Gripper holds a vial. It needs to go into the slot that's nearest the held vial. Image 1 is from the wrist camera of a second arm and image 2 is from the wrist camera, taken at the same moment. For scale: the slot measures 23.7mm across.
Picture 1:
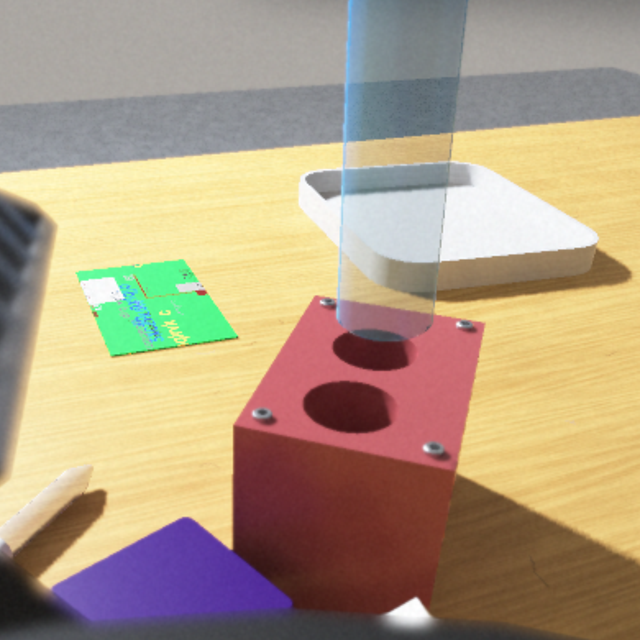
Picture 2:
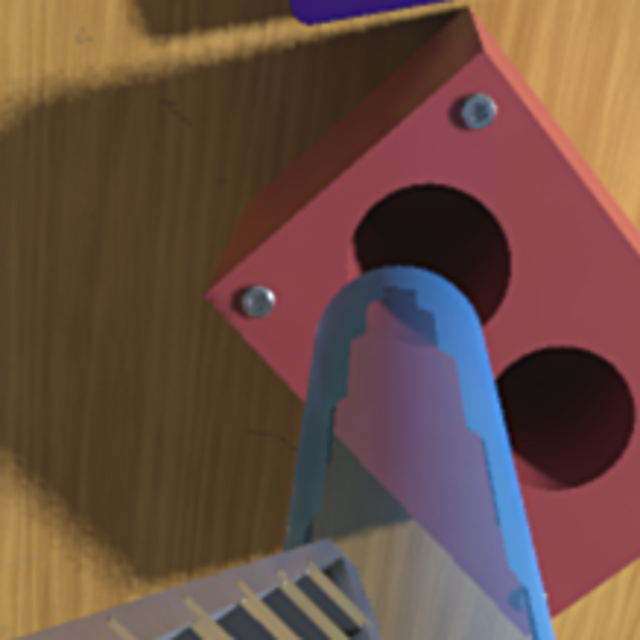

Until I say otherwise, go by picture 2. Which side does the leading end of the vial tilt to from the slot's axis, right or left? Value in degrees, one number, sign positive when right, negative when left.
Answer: -1

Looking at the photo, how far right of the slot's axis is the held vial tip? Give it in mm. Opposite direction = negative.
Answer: -4.2

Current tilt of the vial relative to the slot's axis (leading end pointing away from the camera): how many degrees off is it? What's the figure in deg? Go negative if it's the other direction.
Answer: +2

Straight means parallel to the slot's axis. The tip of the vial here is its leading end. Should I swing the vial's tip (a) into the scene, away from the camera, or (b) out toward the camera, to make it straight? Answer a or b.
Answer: b

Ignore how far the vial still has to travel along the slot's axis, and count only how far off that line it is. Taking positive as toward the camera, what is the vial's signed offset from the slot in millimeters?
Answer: -3.9 mm
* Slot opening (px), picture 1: [350, 406]
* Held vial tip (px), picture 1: [384, 321]
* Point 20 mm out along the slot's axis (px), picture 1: [357, 334]
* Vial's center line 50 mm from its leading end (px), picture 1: [401, 93]
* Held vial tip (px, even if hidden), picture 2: [399, 349]
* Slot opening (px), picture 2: [429, 267]
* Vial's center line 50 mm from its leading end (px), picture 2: [406, 504]
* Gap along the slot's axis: 24.4 mm
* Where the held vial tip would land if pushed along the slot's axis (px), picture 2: [400, 293]
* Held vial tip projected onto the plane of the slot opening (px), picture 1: [373, 409]

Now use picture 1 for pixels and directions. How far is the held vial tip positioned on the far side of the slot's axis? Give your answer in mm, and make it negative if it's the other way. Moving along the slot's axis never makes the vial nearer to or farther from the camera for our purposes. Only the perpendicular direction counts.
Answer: -0.6
